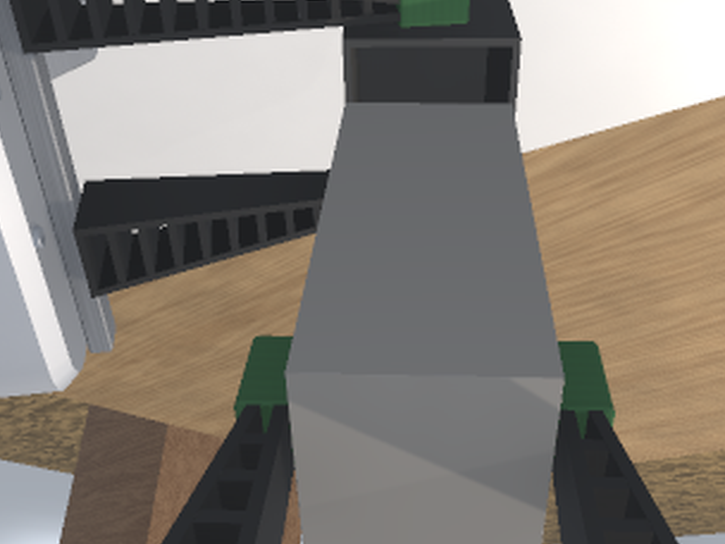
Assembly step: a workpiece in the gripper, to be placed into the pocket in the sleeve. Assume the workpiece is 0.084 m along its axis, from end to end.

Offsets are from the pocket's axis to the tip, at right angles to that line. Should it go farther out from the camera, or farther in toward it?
Farther in toward the camera, 1.8 mm.
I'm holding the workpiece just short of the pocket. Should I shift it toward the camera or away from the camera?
I should shift it toward the camera.
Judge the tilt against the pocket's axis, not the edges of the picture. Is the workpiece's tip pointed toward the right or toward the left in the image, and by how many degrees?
Toward the right, 2°
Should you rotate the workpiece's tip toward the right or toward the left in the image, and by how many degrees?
Toward the left, 2°
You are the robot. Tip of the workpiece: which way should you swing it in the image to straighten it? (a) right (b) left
b
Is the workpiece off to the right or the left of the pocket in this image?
The left
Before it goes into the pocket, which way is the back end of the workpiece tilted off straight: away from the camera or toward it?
The back end is tilted 3° toward the camera.
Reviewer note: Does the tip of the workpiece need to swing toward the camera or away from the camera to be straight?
The tip needs to swing 3° toward the camera.
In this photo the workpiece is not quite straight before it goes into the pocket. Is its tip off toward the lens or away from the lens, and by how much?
Away from the lens, 3°
